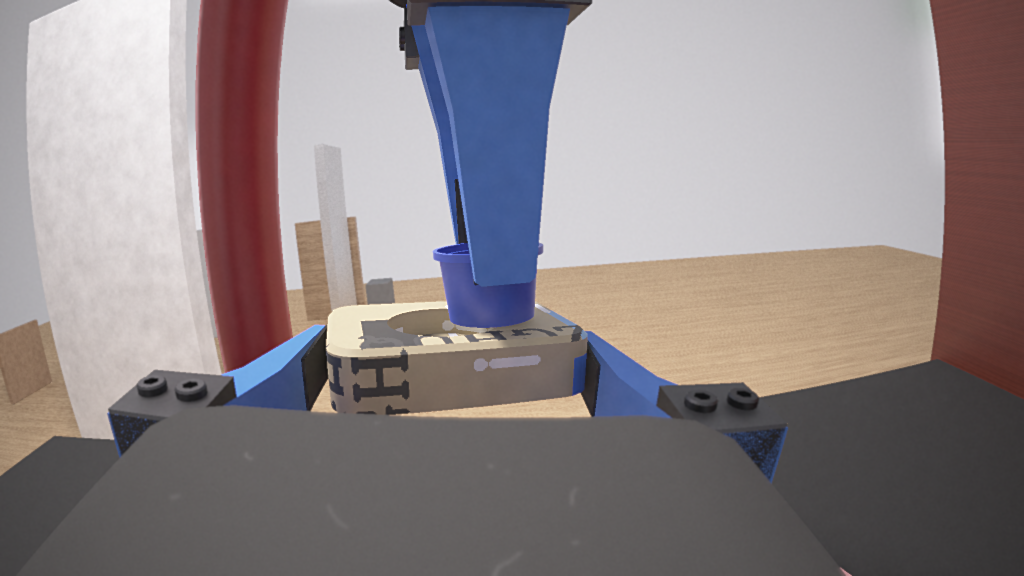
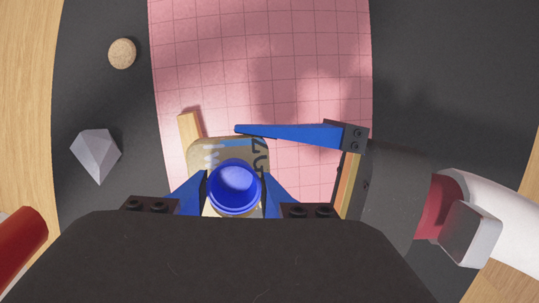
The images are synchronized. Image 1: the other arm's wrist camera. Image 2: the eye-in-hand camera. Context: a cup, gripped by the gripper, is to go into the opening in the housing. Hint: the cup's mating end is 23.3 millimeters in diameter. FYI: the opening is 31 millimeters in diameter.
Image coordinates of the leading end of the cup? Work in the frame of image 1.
(492, 316)
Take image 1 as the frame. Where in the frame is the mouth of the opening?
(443, 321)
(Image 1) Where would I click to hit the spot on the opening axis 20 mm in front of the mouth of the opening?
(443, 248)
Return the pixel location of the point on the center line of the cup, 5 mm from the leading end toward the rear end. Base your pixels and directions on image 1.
(490, 298)
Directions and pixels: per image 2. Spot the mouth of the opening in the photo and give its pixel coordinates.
(234, 197)
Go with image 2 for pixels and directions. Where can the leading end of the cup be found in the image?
(234, 176)
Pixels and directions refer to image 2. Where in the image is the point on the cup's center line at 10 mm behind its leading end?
(234, 183)
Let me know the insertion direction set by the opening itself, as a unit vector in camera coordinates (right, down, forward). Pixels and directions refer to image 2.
[-0.09, -0.20, 0.98]
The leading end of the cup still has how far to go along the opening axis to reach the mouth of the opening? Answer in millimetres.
1 mm
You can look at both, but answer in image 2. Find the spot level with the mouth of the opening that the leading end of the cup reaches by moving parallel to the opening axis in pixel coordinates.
(234, 176)
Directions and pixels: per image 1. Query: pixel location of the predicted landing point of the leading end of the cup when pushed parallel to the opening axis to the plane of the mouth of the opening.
(492, 319)
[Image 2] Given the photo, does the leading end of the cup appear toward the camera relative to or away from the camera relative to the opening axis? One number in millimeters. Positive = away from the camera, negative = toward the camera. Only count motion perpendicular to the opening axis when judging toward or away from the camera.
-13
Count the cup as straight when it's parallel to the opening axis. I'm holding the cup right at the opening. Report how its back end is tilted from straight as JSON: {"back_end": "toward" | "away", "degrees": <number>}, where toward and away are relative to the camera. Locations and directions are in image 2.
{"back_end": "away", "degrees": 4}
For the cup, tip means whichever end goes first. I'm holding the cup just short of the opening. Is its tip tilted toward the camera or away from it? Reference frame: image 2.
Toward the camera.
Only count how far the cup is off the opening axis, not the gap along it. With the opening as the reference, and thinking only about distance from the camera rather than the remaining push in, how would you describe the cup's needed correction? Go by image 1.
Closer to the camera
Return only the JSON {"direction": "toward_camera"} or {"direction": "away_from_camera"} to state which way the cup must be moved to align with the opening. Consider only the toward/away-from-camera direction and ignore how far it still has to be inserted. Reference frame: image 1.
{"direction": "toward_camera"}
